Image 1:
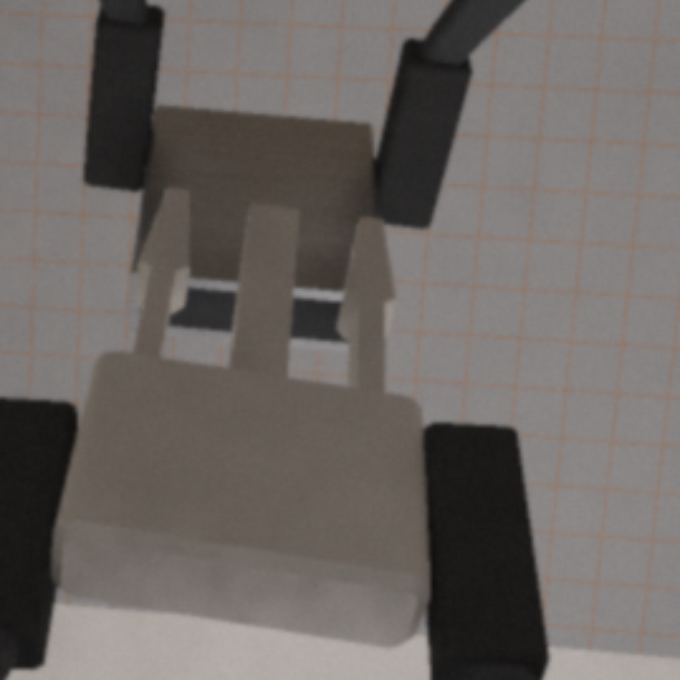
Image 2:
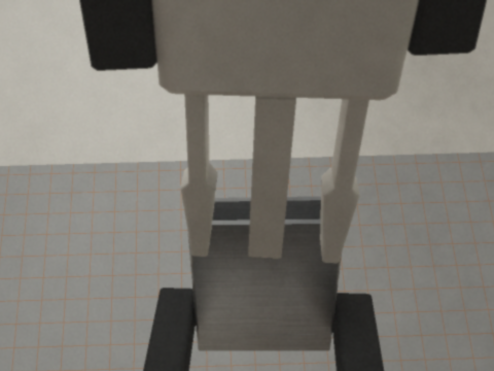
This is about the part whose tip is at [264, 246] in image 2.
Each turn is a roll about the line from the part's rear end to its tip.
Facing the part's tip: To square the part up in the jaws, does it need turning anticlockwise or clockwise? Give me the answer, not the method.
Clockwise

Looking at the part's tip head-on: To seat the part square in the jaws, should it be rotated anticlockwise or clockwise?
Clockwise

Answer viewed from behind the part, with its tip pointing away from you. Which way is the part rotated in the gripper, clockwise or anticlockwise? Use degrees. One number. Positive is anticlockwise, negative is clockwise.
-6.0
